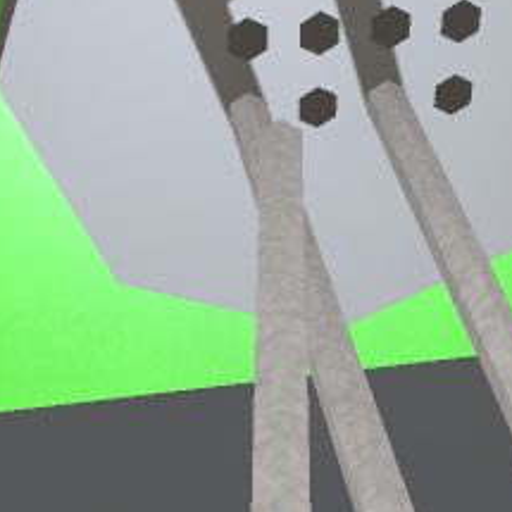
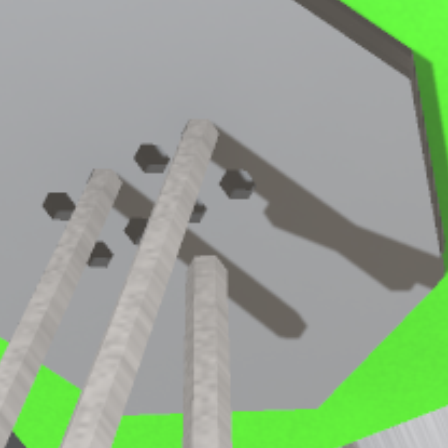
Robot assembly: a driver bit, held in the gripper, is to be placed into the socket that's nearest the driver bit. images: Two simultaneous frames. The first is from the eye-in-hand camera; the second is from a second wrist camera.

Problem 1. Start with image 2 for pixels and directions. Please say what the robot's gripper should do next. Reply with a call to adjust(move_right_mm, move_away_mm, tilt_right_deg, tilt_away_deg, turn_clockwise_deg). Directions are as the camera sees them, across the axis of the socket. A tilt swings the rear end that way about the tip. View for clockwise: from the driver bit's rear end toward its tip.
adjust(0.6, 0.5, -10, 6, 0)
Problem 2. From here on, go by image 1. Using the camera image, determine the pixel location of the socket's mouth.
[247, 39]
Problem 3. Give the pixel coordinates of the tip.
[281, 140]
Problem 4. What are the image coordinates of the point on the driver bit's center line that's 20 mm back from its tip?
[281, 262]
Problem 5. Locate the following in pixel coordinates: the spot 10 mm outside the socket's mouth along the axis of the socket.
[266, 92]
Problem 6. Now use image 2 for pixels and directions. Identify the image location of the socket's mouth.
[237, 184]
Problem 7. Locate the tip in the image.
[206, 269]
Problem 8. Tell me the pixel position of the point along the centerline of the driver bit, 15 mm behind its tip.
[206, 363]
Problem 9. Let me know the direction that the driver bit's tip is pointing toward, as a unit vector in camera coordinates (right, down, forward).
[0.00, -0.33, 0.94]
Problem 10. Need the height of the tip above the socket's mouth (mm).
16.9
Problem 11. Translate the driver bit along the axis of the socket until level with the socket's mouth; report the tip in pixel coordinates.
[233, 179]
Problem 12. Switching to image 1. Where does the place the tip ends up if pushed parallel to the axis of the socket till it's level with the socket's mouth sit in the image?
[247, 48]
